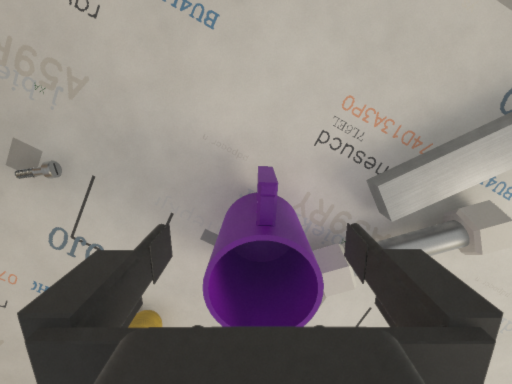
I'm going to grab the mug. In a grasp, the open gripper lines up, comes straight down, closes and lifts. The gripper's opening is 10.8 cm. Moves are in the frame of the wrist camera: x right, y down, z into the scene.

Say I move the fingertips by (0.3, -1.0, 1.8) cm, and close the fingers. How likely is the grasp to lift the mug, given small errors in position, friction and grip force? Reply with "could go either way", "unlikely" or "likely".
likely

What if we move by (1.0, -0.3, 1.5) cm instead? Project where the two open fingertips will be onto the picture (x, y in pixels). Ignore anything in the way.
(194, 232) and (352, 231)

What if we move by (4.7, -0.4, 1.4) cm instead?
(247, 230) and (407, 230)

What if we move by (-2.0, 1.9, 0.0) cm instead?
(139, 271) and (313, 271)

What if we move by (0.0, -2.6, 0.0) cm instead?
(171, 197) and (345, 196)

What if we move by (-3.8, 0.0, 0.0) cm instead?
(109, 240) and (283, 239)

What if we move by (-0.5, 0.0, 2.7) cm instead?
(176, 233) and (325, 232)

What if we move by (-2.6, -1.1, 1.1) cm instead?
(137, 220) and (300, 220)

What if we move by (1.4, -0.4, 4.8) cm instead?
(207, 223) and (341, 223)
